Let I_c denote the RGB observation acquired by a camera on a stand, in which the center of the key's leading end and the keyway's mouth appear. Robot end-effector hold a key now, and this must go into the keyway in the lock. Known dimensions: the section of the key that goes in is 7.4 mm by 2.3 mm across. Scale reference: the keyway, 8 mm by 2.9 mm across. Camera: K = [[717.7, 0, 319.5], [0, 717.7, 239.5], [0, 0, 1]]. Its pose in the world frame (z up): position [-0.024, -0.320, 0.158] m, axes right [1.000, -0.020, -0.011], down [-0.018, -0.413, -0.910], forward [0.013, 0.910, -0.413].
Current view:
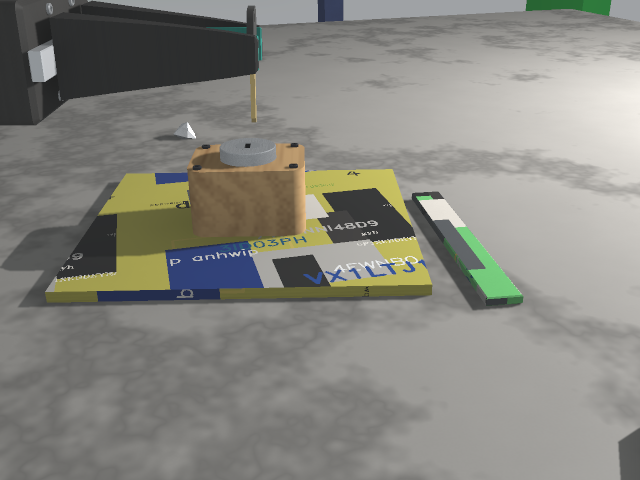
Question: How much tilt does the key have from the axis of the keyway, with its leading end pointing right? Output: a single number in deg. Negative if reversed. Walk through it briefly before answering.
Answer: Leading end at [254, 121]
50 mm back along its center line: [251, 23]
If it were straight, that would be at [249, 22]
The difference has a component of 2.2 px right
At about 2.05 px/mm, that's 2.2 / 2.05 = 1.1 mm
Its rear end leans asin(1.1 / 50) = 1° that way, so its leading end points left
So: -1
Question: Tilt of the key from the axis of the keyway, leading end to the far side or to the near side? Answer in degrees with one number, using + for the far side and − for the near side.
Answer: 5
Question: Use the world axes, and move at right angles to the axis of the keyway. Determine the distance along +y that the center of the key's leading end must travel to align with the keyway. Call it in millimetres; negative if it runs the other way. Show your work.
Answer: Move right ≈ -4.0 mm, along [1.00, 0.08, 0.00]
Move to the far side ≈ -2.4 mm, along [-0.08, 1.00, 0.00]
y: -4.0 × 0.08 + -2.4 × 1.0 = -2.7 mm
So: -2.7
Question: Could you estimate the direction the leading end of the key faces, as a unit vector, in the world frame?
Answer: [-0.03, 0.09, -1.00]
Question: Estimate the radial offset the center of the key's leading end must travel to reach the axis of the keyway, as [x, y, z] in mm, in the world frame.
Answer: [-3.7, -2.8, 0.0]
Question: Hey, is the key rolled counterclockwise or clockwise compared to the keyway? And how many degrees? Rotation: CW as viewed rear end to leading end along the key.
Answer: Hard to tell from this view: probably between 6 degrees clockwise and 28 degrees counterclockwise. A closer look or another angle would help.
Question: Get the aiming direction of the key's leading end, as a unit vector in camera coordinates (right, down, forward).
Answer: [-0.02, 0.87, 0.49]
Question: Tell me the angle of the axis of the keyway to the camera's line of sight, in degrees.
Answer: 73 degrees
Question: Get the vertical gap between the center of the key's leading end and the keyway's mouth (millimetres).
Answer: 12.0 mm
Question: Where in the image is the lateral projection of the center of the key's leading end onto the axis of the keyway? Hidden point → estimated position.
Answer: [246, 123]
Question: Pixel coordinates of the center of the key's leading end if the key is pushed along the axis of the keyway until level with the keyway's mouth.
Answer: [255, 143]
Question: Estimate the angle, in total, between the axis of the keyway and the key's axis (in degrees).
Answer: 5 degrees
